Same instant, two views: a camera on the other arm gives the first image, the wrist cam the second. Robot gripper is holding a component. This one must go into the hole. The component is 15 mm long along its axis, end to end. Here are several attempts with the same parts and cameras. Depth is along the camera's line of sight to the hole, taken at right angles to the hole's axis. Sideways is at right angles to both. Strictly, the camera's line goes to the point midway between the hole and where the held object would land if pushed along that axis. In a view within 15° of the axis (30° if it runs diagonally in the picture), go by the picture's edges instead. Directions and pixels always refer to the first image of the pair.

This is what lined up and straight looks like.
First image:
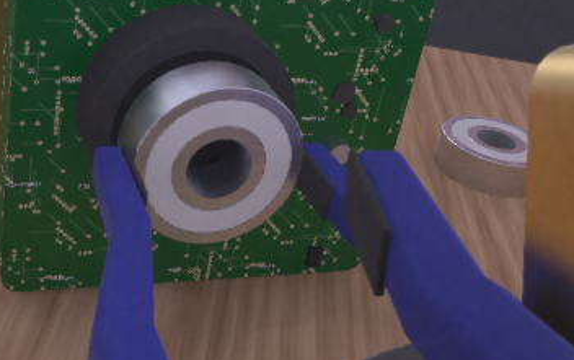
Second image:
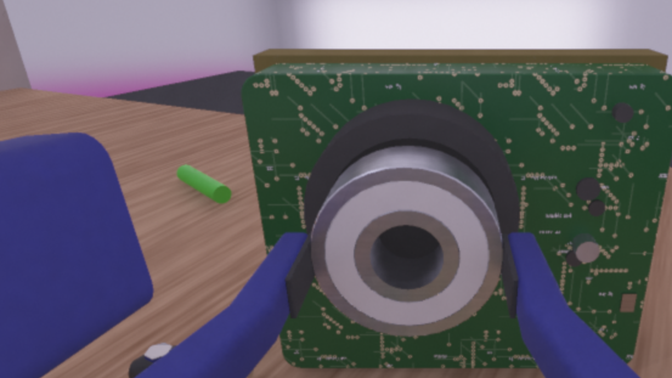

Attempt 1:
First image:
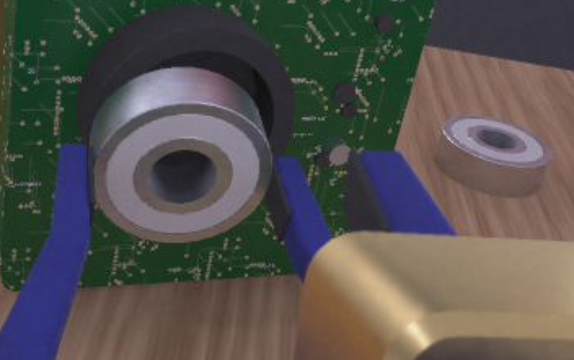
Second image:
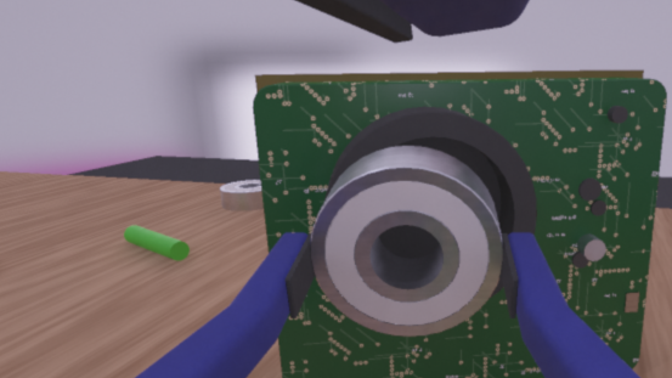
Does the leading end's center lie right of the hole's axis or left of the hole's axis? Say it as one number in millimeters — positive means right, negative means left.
-5.7
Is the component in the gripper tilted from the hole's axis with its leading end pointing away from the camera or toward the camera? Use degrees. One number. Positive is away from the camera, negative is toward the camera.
-2
